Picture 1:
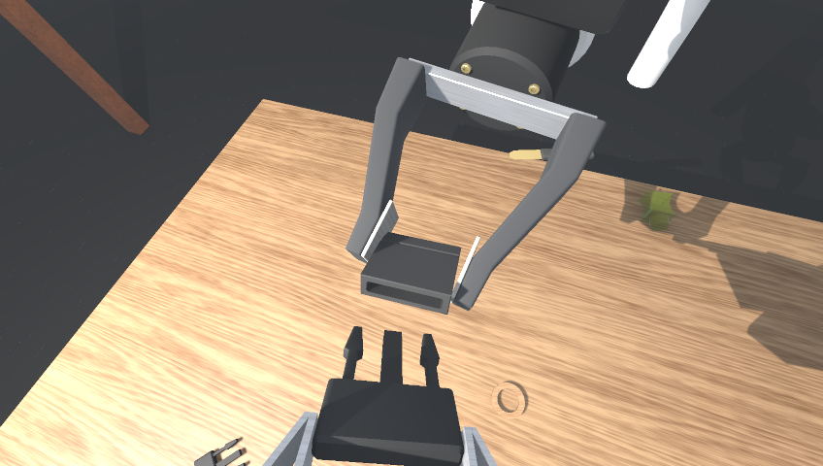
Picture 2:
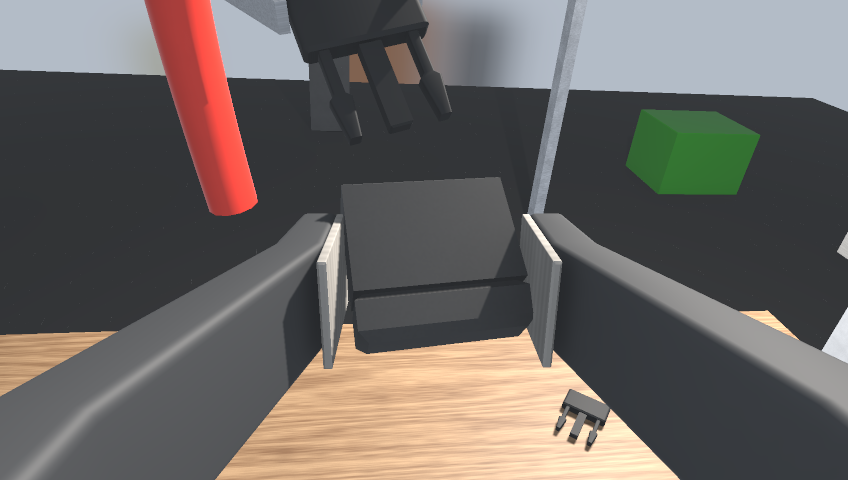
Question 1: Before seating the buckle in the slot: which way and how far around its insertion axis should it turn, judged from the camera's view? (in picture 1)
counterclockwise 2°
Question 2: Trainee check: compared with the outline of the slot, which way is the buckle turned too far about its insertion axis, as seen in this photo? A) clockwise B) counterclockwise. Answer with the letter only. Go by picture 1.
A
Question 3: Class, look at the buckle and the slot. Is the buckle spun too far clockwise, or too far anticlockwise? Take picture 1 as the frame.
clockwise
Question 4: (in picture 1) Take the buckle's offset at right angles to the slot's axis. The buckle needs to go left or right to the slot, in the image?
Left
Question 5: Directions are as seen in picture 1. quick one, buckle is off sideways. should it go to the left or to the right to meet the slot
to the left
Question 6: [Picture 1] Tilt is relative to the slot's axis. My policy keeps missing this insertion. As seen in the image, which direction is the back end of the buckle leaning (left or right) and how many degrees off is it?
Right, 11 degrees
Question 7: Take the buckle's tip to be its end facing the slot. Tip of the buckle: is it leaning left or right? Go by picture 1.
Left.
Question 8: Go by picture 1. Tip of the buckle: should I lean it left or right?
Right.
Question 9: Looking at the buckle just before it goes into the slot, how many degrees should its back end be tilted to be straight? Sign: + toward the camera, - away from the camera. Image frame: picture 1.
-16°
